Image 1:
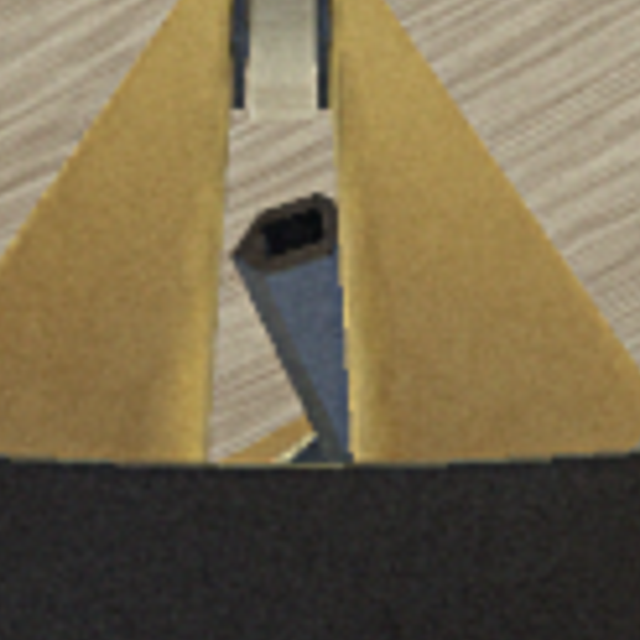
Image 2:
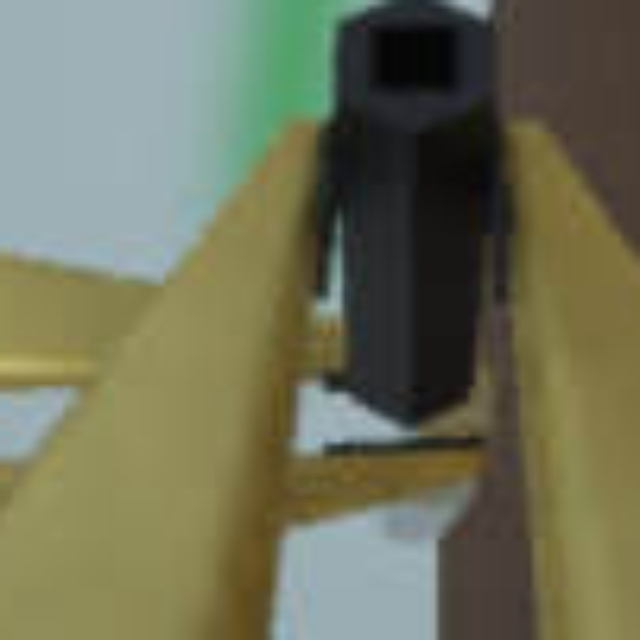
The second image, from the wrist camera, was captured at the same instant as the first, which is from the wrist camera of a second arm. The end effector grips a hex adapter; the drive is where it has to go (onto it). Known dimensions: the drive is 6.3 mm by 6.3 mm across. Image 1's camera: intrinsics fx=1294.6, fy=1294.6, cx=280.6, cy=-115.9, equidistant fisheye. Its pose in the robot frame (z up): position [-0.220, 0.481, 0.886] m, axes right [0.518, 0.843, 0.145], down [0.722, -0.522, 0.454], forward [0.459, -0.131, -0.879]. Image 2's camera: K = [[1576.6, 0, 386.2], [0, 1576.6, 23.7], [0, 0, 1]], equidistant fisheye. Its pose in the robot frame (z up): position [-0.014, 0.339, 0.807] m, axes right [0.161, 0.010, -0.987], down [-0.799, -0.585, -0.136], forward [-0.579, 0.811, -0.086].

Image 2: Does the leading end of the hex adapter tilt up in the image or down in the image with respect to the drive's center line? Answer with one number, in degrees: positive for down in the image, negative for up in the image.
+19

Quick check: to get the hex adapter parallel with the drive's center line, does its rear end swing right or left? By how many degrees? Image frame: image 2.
Right, 1°

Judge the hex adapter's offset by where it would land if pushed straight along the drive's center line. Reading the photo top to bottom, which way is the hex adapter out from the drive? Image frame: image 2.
Toward the top

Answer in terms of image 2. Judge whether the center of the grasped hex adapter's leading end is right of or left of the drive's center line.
Left

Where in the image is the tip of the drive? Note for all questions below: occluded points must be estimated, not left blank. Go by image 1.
[281, 104]

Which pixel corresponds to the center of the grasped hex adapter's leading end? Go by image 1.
[292, 232]

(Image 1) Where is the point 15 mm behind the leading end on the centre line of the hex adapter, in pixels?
[336, 333]

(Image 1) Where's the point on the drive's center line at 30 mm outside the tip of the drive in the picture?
[281, 323]

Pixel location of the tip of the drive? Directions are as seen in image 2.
[466, 395]

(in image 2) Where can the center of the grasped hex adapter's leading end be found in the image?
[410, 370]

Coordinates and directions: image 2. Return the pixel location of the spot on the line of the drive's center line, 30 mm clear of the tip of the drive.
[488, 347]

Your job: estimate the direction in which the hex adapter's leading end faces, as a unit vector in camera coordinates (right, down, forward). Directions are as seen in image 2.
[0.01, 0.66, 0.75]

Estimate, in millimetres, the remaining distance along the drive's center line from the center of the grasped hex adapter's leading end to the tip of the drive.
12.0 mm

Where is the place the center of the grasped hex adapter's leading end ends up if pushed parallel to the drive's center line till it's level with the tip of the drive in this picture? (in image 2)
[407, 388]

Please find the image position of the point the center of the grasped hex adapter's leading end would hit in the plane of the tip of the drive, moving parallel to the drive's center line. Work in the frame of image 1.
[293, 136]
